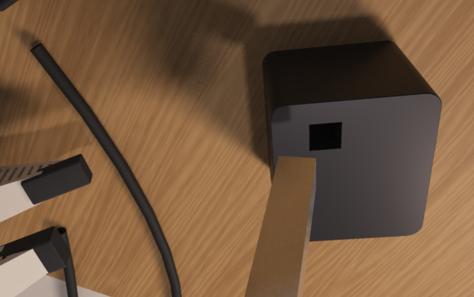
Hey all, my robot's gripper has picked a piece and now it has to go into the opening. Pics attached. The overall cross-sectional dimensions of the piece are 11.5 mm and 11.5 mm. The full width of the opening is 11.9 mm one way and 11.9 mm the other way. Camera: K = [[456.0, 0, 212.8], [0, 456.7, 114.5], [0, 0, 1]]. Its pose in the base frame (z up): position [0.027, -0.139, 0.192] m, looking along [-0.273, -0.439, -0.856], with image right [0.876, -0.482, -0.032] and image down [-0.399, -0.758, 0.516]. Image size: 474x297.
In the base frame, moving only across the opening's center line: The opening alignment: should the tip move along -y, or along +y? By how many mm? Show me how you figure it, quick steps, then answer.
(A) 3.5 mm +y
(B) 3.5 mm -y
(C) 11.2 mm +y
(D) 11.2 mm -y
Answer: Move right ≈ 12.0 mm, along [0.98, -0.19, 0.00]
Move farther from the camera ≈ 9.1 mm, along [-0.19, -0.98, 0.00]
y: 12.0 × -0.19 + 9.1 × -0.98 = -11.2 mm
Final answer: D
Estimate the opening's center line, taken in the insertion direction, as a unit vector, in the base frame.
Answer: [0.00, 0.00, -1.00]
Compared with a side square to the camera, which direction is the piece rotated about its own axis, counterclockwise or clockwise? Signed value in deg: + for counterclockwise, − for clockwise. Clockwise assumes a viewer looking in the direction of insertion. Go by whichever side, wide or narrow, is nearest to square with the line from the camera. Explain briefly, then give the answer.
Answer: Across its tip, its midline runs from (279, 170) to (316, 172)
Square to the camera, that would run from (279, 167) to (315, 175)
So it's rolled about 9° counterclockwise
Final answer: +9
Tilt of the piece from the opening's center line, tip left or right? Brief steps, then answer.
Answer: Tip at (297, 171)
30 mm back along its center line: (284, 243)
If it were straight, that would be at (312, 242)
The difference has a component of 26.8 px left
At about 3.82 px/mm, that's 26.8 / 3.82 = 7.0 mm
Its back end leans asin(7.0 / 30) = 13° that way, so its tip points right
Final answer: Right
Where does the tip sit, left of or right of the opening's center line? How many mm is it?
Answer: 12.0 mm left
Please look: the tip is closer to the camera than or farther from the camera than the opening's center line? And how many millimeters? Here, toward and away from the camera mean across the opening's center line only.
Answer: 9.1 mm closer
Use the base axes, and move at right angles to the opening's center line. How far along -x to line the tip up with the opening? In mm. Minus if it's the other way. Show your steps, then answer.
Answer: Move right ≈ 12.0 mm, along [0.98, -0.19, 0.00]
Move farther from the camera ≈ 9.1 mm, along [-0.19, -0.98, 0.00]
x: 12.0 × 0.98 + 9.1 × -0.19 = 10.0 mm
Final answer: -10.0
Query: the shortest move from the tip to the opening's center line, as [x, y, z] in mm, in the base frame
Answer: [10.1, -11.1, 0.0]
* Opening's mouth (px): (325, 136)
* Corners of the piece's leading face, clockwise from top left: (278, 155), (316, 158), (316, 186), (280, 183)
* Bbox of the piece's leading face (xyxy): [278, 155, 316, 186]
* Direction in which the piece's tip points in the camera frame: [0.26, -0.53, 0.80]
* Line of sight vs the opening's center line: 36°
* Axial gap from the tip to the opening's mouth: 27.5 mm
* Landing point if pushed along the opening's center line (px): (288, 125)
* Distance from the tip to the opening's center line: 15.1 mm
